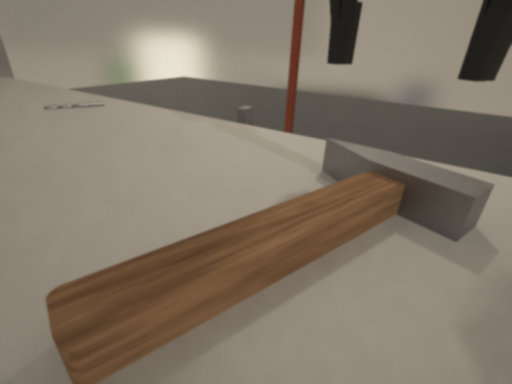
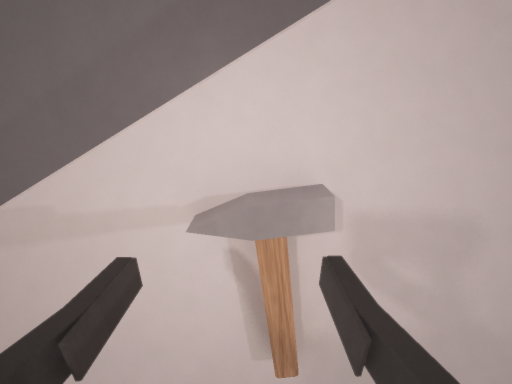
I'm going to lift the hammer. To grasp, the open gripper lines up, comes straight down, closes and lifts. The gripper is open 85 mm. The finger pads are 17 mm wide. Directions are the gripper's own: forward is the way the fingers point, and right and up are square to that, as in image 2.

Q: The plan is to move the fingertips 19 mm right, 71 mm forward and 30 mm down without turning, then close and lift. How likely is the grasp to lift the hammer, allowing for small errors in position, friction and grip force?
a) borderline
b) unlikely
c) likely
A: c
